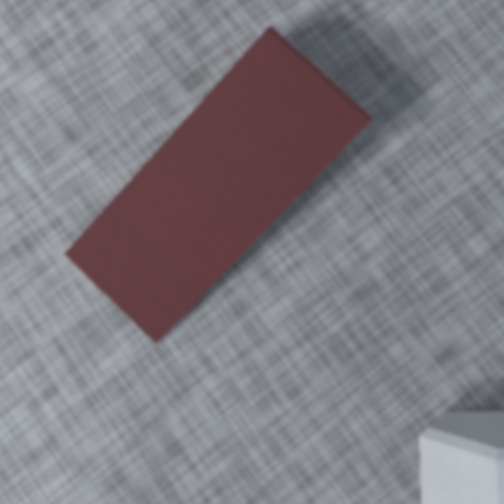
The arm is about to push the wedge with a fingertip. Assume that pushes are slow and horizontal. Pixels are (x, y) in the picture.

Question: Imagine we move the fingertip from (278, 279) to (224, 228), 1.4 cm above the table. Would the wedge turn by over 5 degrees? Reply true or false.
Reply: true
